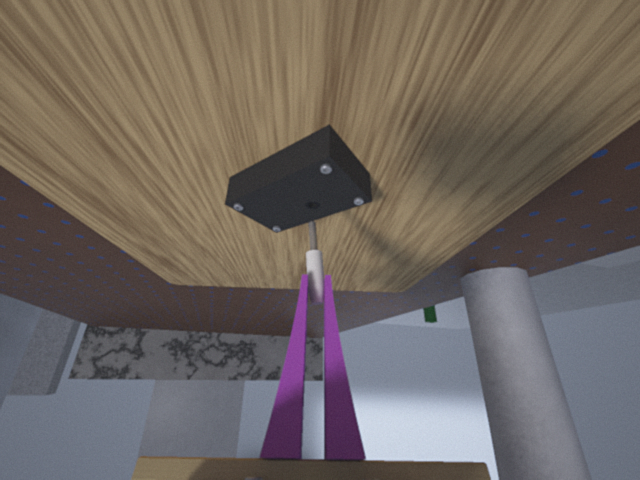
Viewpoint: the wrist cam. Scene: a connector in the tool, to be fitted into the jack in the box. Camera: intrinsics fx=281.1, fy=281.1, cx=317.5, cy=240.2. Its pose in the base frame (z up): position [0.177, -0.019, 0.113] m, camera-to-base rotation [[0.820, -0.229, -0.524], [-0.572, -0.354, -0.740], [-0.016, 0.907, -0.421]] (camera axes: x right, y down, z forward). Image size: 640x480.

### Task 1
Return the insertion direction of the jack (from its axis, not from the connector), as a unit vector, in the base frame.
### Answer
[0.00, 0.00, -1.00]
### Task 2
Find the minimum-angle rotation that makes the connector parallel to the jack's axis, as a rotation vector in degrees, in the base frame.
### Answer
[-2, -4, 0]
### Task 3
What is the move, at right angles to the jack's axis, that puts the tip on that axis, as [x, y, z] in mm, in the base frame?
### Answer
[-1.1, -1.6, 0.0]
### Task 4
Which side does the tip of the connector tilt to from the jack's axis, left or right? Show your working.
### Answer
Tip at (312, 222)
30 mm back along its center line: (315, 275)
If it were straight, that would be at (310, 275)
The difference has a component of 5.0 px right
At about 2.03 px/mm, that's 5.0 / 2.03 = 2.5 mm
Its back end leans asin(2.5 / 30) = 5° that way, so its tip points left
Answer: Left
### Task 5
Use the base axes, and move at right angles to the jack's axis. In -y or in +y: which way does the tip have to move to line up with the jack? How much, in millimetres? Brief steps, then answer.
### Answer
Move right ≈ 0.1 mm, along [0.80, -0.60, 0.00]
Move away from the camera ≈ 2.0 mm, along [-0.60, -0.80, 0.00]
y: 0.1 × -0.6 + 2.0 × -0.8 = -1.7 mm
Answer: -y, 1.7 mm
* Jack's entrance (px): (312, 205)
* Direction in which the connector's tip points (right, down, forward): [-0.07, -0.90, 0.42]
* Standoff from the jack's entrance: 12.0 mm
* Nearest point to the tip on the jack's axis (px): (312, 224)
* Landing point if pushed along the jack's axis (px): (312, 203)
